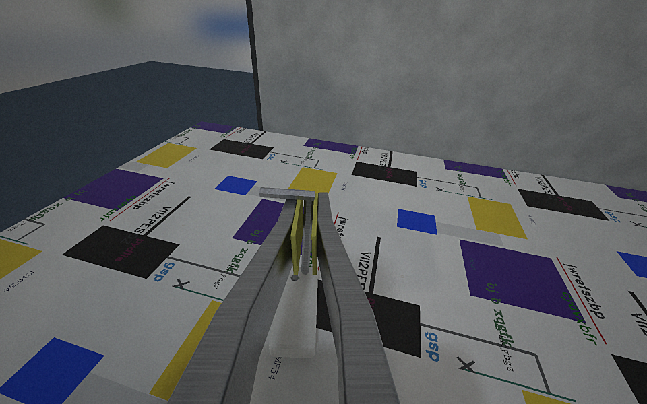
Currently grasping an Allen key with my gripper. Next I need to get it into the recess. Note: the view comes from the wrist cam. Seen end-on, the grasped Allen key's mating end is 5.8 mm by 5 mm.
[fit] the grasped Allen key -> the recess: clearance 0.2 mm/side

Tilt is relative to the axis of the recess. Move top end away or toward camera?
away
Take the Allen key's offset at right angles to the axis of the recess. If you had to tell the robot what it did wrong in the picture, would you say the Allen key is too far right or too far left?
I'd say it's too far right.
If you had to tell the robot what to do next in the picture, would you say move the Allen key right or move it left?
I'd say move it left.
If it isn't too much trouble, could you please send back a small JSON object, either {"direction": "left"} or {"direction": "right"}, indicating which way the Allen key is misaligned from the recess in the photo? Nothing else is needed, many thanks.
{"direction": "right"}
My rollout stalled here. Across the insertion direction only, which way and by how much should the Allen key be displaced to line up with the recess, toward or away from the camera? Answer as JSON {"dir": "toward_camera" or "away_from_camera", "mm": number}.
{"dir": "toward_camera", "mm": 3.0}
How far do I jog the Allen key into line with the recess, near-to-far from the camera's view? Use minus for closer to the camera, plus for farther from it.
-3.0 mm
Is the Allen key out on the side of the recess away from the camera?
Yes
